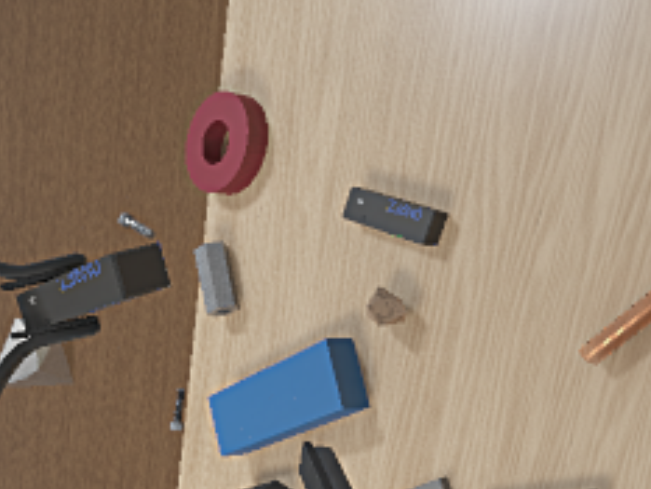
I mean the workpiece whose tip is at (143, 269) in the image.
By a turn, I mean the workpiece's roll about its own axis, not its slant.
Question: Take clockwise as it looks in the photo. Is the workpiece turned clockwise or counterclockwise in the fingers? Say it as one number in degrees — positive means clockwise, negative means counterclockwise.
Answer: -7
